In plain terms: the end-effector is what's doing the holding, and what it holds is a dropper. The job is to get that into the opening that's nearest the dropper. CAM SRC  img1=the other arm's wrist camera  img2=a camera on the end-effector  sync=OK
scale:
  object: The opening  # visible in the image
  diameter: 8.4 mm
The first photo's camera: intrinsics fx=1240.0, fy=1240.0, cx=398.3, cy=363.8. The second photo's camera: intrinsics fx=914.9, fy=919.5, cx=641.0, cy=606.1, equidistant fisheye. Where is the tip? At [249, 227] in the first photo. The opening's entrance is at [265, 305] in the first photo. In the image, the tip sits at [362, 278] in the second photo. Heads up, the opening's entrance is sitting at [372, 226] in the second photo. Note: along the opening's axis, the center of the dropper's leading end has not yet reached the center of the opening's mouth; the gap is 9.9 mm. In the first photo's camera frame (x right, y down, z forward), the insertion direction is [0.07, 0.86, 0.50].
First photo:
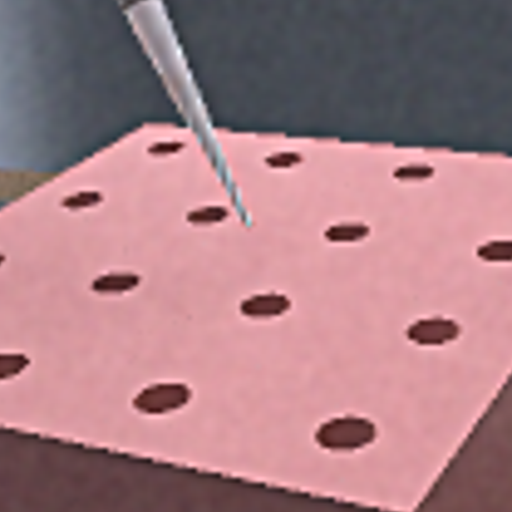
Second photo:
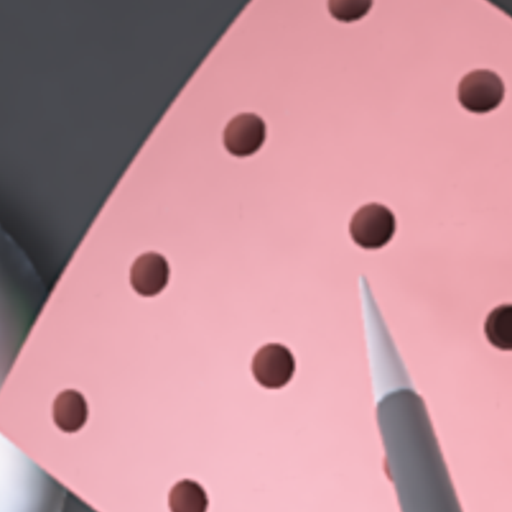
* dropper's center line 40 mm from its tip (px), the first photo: [142, 6]
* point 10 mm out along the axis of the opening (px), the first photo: [257, 250]
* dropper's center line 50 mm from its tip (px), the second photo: [413, 452]
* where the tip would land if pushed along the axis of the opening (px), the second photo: [372, 280]
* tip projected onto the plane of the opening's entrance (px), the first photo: [257, 281]
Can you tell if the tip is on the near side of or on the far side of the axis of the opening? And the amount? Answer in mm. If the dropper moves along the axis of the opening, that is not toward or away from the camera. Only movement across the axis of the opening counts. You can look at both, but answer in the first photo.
far side, 9.5 mm
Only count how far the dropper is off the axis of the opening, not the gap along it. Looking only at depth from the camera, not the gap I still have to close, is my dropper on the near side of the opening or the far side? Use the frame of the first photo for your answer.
It's on the far side.
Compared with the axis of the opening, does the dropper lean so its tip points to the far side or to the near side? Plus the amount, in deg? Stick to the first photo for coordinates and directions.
near side, 27°
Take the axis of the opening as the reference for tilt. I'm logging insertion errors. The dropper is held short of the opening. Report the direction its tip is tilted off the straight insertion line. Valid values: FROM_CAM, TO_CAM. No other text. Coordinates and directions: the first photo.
TO_CAM
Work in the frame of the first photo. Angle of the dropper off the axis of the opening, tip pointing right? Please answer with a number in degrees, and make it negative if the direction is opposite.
+18
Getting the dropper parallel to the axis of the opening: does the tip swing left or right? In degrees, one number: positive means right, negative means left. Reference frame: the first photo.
-18
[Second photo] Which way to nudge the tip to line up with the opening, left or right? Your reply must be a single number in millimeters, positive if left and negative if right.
-0.2
